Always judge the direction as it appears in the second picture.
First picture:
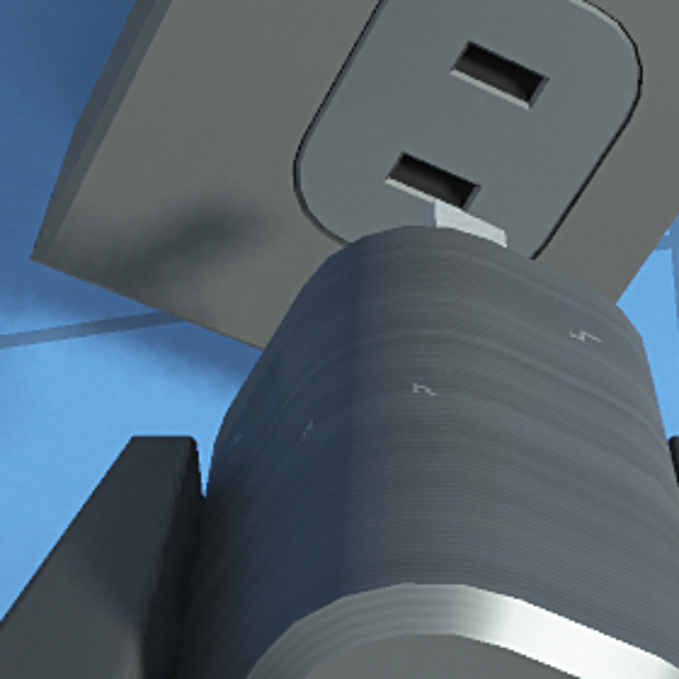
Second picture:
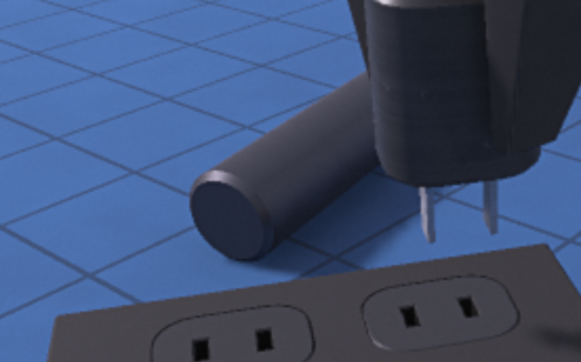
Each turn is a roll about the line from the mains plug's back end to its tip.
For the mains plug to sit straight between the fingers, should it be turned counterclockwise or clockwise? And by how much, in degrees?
29° counterclockwise
